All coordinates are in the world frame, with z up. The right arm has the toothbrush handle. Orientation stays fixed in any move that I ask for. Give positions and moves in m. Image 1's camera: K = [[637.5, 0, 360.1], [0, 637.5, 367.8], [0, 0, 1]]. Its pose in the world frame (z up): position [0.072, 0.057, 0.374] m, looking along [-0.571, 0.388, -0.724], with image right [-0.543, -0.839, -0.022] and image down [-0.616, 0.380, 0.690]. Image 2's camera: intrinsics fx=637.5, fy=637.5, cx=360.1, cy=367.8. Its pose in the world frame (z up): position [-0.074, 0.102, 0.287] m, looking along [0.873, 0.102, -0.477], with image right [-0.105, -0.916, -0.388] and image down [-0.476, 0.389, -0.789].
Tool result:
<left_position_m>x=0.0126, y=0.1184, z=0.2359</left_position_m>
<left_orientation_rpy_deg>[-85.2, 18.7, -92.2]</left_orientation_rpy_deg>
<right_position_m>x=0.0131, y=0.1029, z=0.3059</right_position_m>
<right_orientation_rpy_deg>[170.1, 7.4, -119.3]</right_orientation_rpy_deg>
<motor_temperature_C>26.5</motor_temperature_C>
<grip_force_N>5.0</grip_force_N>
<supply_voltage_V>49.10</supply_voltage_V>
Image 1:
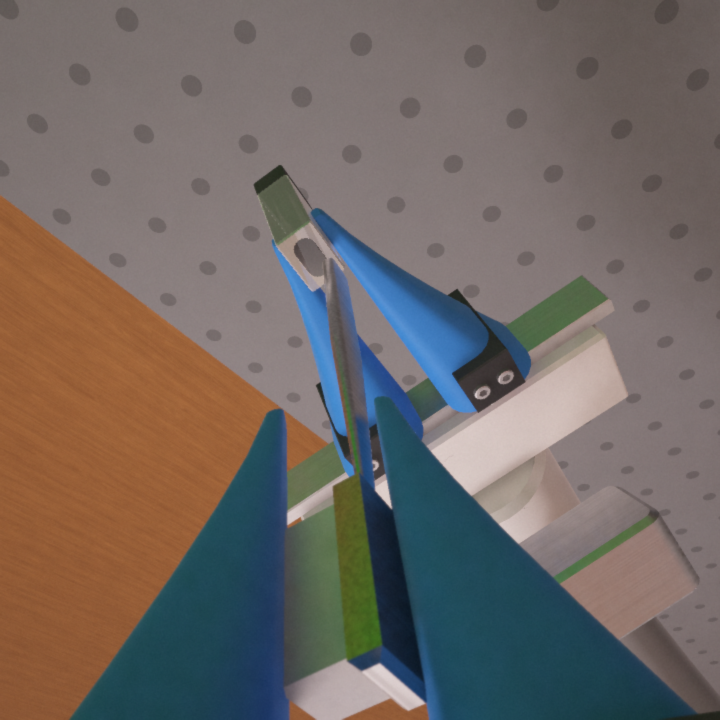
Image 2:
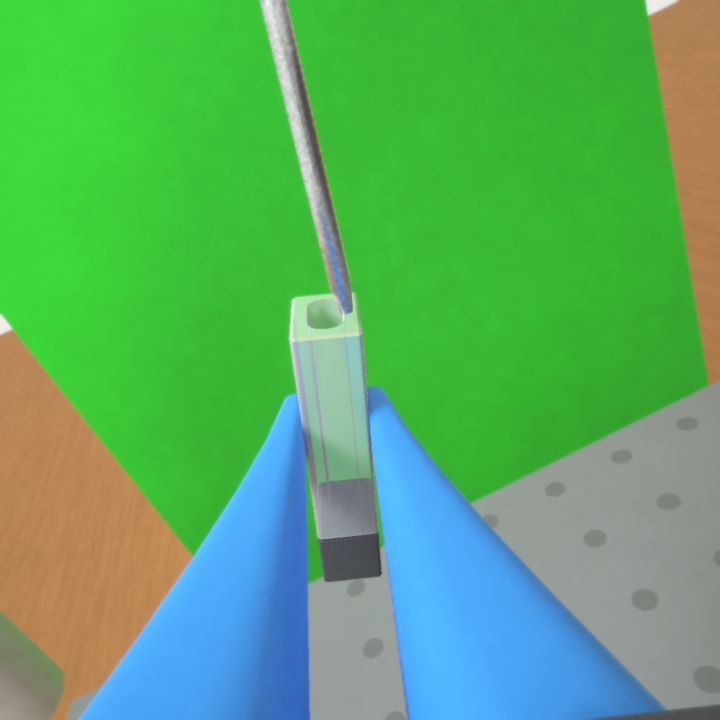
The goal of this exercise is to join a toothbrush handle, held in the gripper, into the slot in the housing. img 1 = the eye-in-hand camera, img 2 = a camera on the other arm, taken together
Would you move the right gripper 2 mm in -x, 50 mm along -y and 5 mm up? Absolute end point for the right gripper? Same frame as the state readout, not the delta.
x=0.0111, y=0.0529, z=0.3109

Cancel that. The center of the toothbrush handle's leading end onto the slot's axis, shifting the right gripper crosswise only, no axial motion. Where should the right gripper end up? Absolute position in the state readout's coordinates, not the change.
x=0.0171, y=0.1057, z=0.3069
